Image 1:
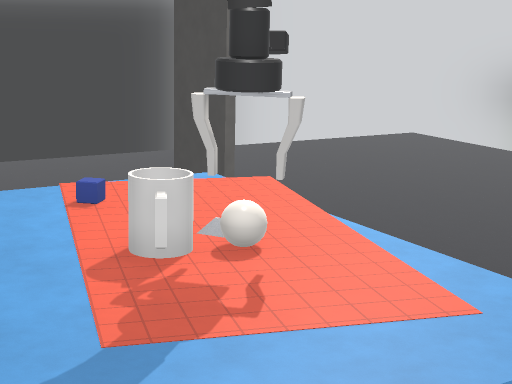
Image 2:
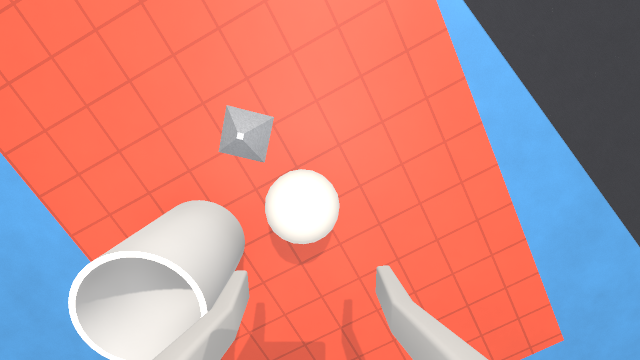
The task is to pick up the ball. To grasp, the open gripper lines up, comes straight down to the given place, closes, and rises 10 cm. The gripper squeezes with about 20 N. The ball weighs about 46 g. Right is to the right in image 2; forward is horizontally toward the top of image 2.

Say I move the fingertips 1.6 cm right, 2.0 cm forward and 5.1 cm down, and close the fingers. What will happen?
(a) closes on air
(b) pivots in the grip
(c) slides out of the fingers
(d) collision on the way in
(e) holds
d

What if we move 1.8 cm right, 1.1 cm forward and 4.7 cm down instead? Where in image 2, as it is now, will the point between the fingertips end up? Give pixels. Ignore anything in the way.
(338, 226)

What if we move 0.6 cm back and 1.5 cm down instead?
(312, 276)
